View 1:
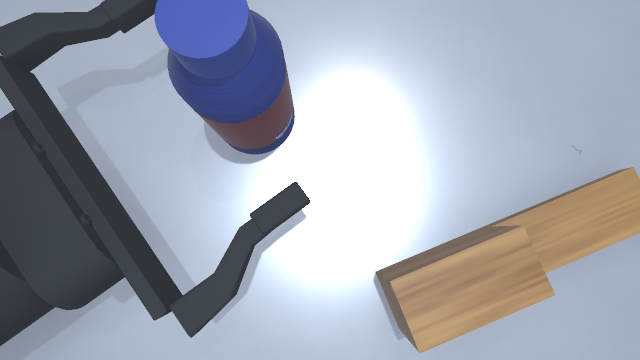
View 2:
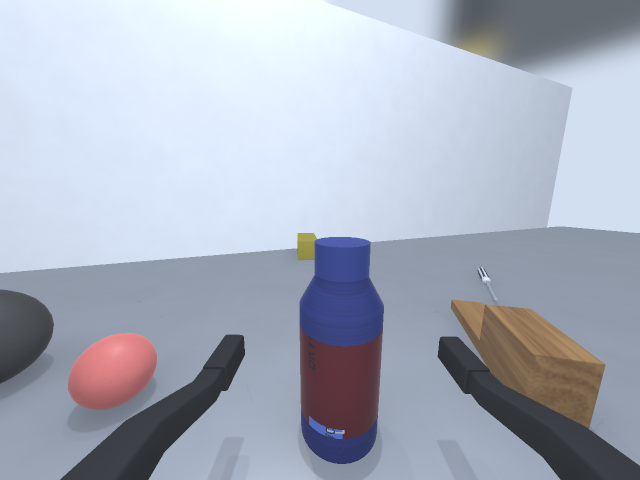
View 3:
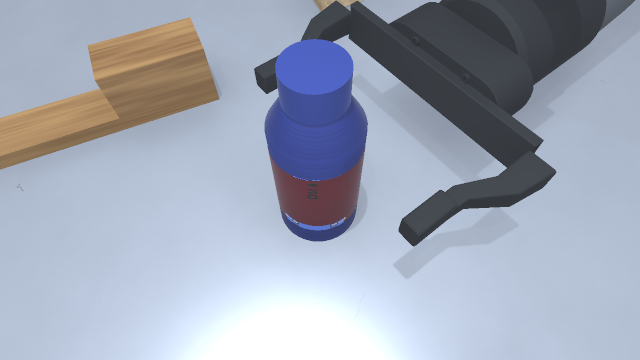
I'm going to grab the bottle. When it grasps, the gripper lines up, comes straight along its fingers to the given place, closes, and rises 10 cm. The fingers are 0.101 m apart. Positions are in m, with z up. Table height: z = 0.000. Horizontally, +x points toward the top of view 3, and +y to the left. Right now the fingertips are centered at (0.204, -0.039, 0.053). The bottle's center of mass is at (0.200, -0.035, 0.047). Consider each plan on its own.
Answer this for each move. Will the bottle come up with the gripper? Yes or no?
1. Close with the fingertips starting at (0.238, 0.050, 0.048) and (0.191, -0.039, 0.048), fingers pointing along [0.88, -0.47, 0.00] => No
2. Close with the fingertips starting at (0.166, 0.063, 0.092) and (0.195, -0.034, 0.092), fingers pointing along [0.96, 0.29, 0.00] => No
